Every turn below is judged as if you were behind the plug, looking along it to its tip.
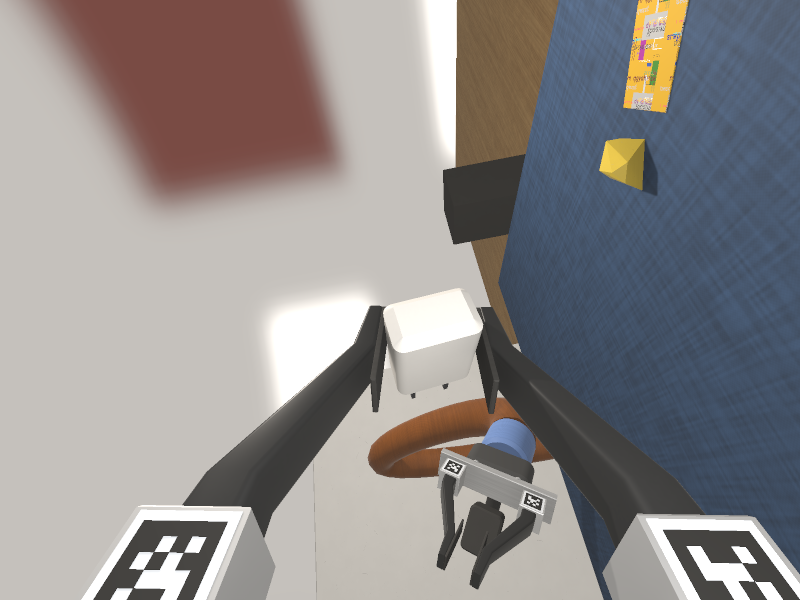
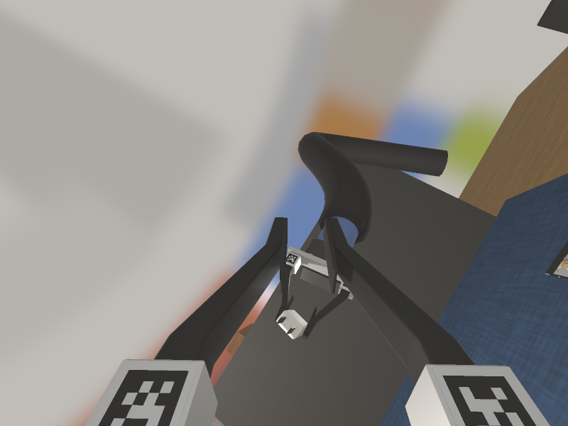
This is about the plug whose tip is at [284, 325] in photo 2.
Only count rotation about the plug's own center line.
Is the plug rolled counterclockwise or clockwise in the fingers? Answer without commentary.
counterclockwise
